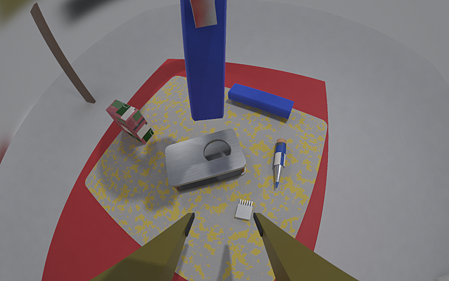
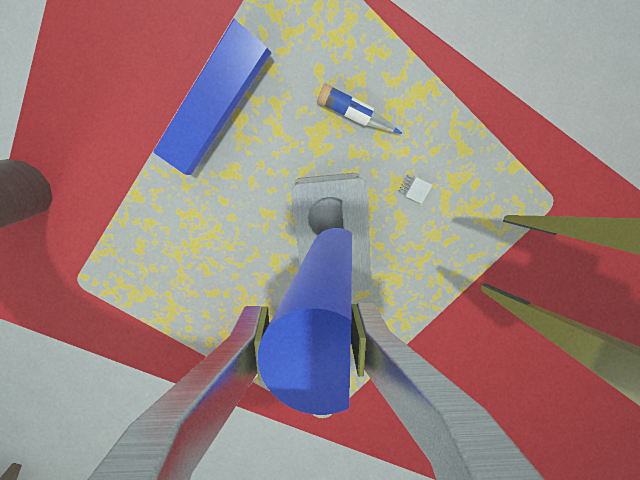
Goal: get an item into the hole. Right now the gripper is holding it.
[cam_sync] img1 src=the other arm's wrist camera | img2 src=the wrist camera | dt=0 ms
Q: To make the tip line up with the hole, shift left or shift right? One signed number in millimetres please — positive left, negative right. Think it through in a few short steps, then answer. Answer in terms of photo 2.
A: Tip at (336, 253), hole at (329, 219)
Gap along the axis ≈ 84.5 mm
Pushed straight in, it lands at (328, 219)
Its miss has a component of 1.2 px left
Scale that way ≈ 1.02 px/mm
Offset = 1.2 / 1.02 = 1.2 mm
=> -1.2
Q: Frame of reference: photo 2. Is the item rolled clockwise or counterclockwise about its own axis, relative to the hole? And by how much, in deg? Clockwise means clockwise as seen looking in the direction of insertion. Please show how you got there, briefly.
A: Across its tip, its midline runs from (316, 253) to (357, 254)
Matched to the hole, that would run from (316, 254) to (357, 252)
So it's rolled about 5° clockwise
=> Clockwise, 5°
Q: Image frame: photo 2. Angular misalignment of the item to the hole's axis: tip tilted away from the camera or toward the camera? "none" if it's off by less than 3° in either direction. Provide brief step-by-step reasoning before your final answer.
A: Tip at (336, 253)
50 mm back along its center line: (332, 276)
If it were straight, that would be at (344, 287)
The difference has a component of 12.9 px toward the camera
At about 1.53 px/mm, that's 12.9 / 1.53 = 8.4 mm
Its tail end leans asin(8.4 / 50) = 10° that way, so its tip points away from the camera
=> Away
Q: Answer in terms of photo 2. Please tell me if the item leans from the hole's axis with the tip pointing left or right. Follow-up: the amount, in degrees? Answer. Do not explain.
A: Right, 6°
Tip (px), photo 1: (207, 113)
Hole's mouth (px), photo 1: (217, 150)
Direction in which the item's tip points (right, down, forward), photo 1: [-0.02, 0.68, 0.74]
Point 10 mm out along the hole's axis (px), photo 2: (330, 222)
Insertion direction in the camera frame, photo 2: [-0.04, -0.36, 0.93]
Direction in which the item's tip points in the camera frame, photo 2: [0.10, -0.22, 0.97]
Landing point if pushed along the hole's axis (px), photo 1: (216, 149)
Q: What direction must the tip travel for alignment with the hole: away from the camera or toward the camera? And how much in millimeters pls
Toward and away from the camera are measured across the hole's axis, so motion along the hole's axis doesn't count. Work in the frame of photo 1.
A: Toward, 1.1 mm
